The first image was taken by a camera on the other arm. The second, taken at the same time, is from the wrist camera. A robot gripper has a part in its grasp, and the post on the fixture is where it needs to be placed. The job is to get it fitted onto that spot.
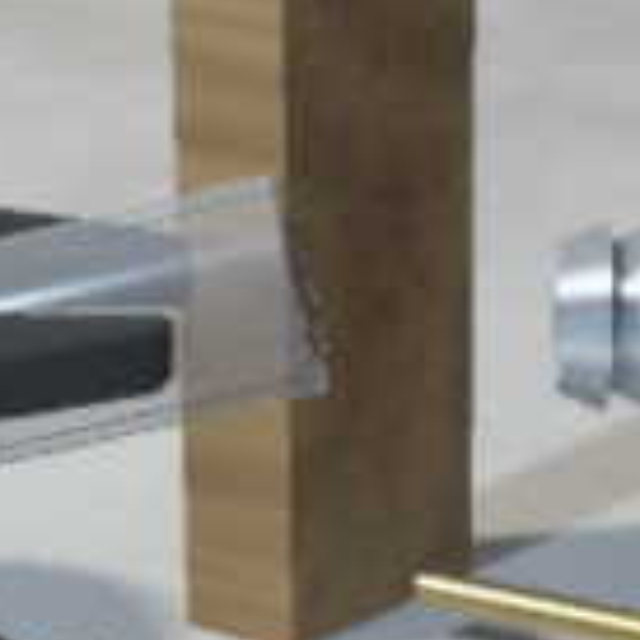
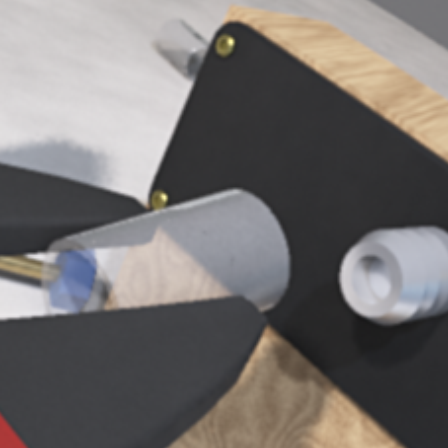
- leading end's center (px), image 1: [302, 282]
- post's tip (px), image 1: [555, 317]
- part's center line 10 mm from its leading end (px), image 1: [187, 309]
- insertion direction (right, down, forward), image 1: [1.00, 0.00, -0.05]
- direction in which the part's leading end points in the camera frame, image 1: [0.97, -0.22, -0.12]
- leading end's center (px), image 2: [246, 250]
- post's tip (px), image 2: [371, 279]
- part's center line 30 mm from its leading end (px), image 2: [82, 306]
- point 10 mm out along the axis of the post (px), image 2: [333, 284]
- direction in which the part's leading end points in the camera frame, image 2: [0.72, -0.23, 0.66]
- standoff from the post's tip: 20.9 mm
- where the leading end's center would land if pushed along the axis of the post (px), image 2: [330, 243]
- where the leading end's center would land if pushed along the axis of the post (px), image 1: [551, 280]
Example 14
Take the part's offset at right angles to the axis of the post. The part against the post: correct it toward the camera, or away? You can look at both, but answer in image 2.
toward the camera
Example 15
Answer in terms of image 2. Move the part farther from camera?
No
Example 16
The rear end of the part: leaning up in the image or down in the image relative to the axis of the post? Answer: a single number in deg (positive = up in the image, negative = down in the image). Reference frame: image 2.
-11
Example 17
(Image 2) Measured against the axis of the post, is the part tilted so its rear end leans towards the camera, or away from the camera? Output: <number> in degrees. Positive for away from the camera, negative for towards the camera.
8
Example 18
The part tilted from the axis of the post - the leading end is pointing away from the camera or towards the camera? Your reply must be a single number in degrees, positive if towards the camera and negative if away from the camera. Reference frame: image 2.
8
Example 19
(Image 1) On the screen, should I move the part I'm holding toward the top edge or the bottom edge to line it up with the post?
bottom
